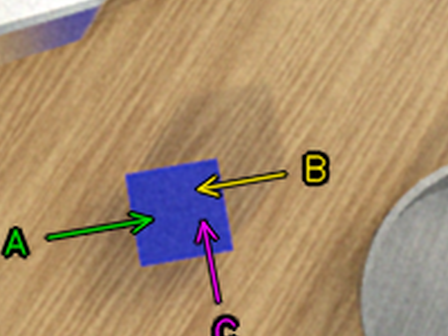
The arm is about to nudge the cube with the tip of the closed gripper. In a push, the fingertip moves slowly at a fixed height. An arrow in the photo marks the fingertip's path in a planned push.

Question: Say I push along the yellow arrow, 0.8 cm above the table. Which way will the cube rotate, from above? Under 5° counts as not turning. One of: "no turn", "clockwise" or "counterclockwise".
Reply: counterclockwise
